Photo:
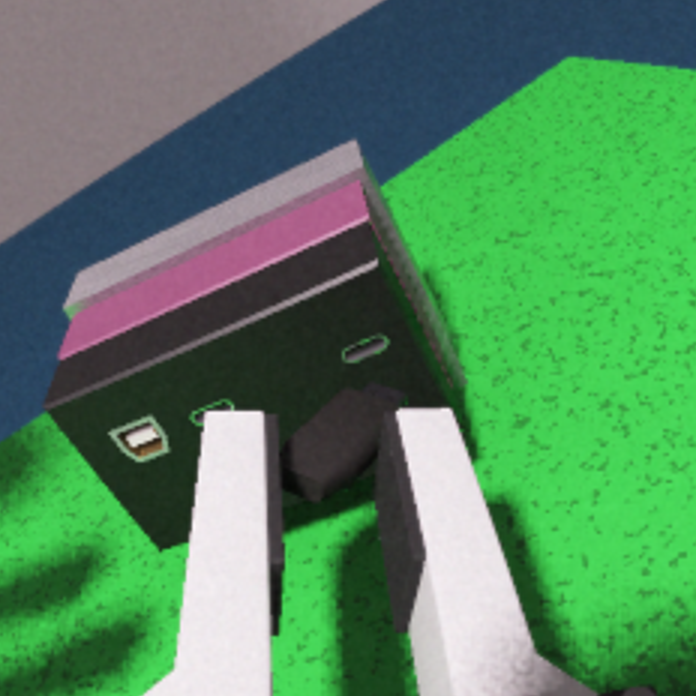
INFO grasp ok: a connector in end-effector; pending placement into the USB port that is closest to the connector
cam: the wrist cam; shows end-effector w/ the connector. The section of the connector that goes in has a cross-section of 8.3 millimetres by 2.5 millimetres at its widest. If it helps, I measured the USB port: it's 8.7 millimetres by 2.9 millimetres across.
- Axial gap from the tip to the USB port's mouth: 1.66 cm
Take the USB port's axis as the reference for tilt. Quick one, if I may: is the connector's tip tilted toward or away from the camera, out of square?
Away
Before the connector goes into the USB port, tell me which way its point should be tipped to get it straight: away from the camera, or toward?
Toward
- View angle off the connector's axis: 38°
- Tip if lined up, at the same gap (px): (373, 398)
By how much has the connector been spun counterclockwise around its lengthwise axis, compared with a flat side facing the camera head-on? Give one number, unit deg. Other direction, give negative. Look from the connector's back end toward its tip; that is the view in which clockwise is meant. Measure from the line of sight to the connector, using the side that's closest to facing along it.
31
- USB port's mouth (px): (365, 349)
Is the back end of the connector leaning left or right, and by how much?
Left, 30°
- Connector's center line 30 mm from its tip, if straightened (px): (410, 507)
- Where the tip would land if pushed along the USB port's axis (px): (378, 343)
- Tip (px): (388, 392)
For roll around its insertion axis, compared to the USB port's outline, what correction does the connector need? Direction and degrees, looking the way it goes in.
Counterclockwise 28°
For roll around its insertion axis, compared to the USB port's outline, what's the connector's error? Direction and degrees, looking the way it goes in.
Clockwise 28°
